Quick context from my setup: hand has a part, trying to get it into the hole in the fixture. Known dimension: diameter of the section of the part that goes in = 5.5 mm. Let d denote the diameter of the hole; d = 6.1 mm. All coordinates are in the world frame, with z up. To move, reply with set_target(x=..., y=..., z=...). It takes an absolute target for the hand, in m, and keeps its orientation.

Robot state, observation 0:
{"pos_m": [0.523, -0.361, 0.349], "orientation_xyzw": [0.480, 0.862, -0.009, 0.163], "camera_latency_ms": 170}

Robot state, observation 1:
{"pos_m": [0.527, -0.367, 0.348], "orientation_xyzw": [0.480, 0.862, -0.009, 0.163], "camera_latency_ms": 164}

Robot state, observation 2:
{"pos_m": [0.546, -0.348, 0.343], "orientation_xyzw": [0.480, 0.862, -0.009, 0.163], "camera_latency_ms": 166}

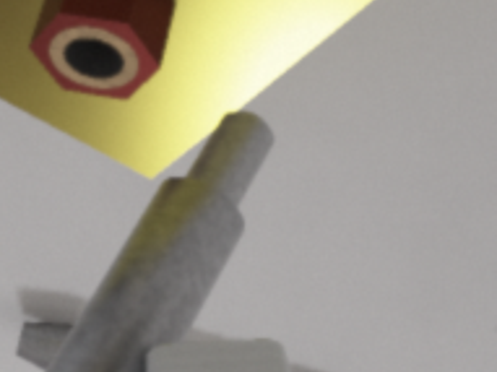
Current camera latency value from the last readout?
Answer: 166 ms
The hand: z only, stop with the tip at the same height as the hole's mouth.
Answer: set_target(x=0.546, y=-0.348, z=0.341)
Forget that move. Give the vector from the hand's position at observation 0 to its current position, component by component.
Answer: [0.023, 0.013, -0.006]
